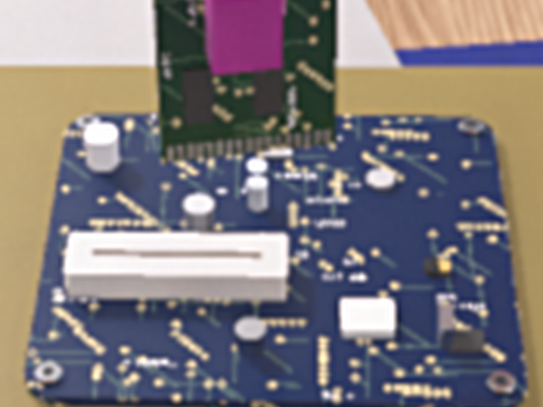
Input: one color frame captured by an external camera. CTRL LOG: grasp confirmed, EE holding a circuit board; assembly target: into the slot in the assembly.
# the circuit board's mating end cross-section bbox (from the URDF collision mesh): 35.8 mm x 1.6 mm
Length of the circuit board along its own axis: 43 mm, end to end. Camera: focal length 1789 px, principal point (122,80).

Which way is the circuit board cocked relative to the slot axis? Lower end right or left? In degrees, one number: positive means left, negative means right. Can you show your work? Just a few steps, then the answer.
Lower end at (248,151)
10 mm back along its center line: (247,112)
If it were straight, that would be at (247,113)
The difference has a component of 0.2 px right
At about 5.01 px/mm, that's 0.2 / 5.01 = 0.0 mm
Its back end leans asin(0.0 / 10) = 0° that way
So: 0
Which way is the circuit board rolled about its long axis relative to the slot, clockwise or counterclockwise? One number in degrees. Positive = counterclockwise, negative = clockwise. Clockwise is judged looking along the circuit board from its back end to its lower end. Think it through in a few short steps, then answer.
Across its lower end, its midline runs from (161,161) to (335,142)
Matched to the slot, that would run from (160,151) to (336,152)
So it's rolled about 11° counterclockwise
So: 11
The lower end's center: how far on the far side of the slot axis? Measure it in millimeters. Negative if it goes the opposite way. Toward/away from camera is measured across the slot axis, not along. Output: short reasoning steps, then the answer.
Lower end at (248,151), slot at (176,253)
Gap along the axis ≈ 28.5 mm
Pushed straight in, it lands at (250,256)
Its miss has a component of 4.6 px to the near side
Scale that way ≈ 3.18 px/mm
Offset = 4.6 / 3.18 = 1.4 mm
So: -1.4
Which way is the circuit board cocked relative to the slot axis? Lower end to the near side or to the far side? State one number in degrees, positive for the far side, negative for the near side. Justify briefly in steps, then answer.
If it were straight, the circuit board would be seen about 51° from end-on
It's seen about 53° from end-on
Its back end leans 53 - 51 = 2° to the far side, so its lower end points to the near side
So: -2
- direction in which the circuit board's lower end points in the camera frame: [0.05, 0.82, 0.57]
